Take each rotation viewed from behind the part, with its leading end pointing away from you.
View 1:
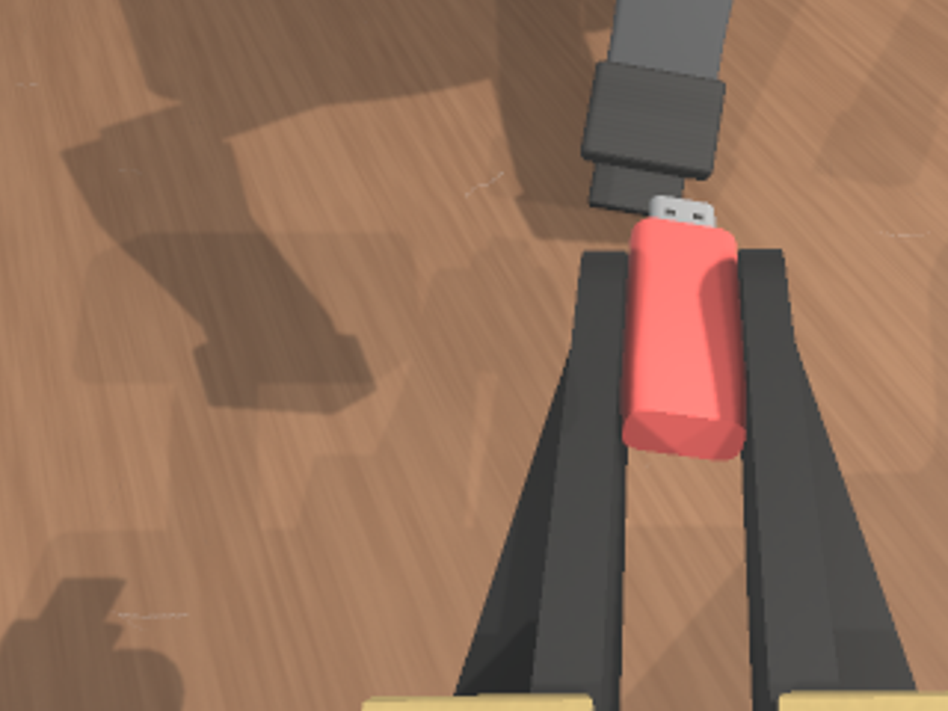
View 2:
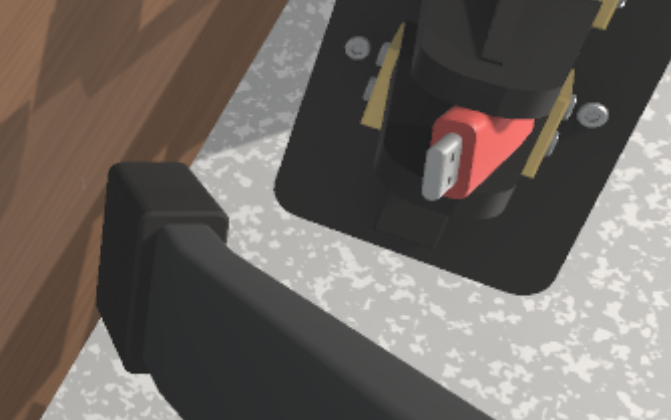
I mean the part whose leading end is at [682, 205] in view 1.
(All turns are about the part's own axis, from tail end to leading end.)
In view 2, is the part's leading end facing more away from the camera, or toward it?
Toward

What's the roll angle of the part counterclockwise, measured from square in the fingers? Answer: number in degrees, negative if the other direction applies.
-12.4
